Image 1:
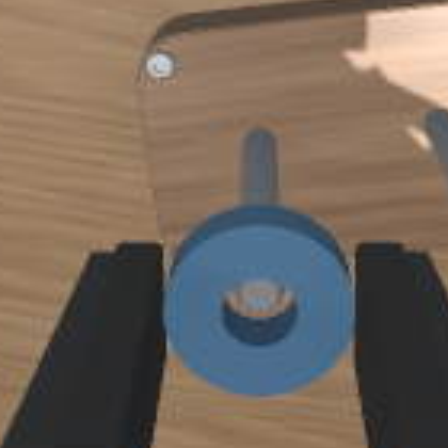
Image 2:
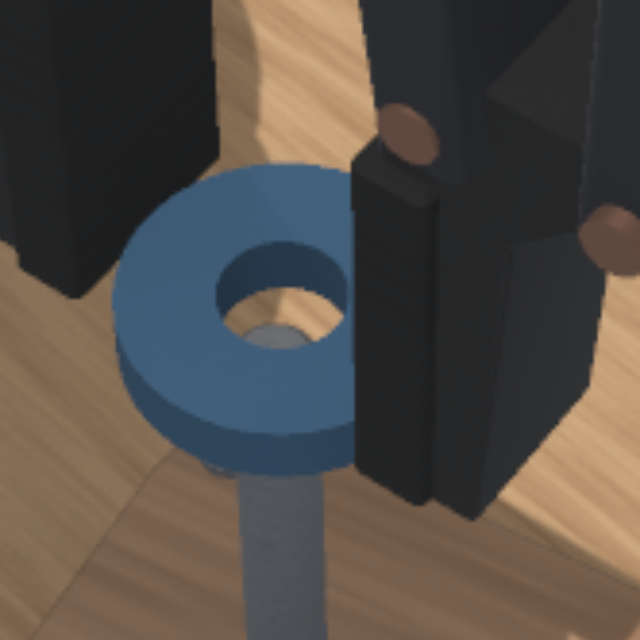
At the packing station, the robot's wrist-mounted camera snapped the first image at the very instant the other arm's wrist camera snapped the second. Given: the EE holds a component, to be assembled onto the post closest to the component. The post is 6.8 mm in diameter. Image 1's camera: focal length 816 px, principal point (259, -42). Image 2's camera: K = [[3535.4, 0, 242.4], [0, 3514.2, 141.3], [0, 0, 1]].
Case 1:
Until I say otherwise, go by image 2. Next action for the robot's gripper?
It's lined up and straight, so slide it straight on.

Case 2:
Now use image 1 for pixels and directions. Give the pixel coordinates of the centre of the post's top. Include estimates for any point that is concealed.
(259, 294)

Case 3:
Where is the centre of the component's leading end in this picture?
(259, 286)

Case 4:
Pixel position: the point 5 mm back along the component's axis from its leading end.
(259, 309)

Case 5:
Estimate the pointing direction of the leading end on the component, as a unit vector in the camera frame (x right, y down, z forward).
[0.00, -0.21, 0.98]

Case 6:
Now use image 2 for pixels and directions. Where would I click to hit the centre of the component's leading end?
(284, 340)

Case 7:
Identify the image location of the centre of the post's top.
(274, 353)

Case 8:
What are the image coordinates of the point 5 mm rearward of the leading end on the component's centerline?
(282, 300)

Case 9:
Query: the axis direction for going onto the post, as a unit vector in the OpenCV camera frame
[0.03, 0.64, 0.77]

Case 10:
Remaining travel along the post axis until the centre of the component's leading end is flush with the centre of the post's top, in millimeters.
0 mm

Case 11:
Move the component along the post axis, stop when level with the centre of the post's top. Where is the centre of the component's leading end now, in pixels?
(284, 341)

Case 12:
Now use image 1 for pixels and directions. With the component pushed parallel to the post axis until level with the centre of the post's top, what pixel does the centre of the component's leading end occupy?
(259, 286)

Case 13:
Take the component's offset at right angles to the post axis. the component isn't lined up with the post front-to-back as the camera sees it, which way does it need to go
back, away from the camera

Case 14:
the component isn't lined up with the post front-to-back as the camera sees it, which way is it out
forward, toward the camera
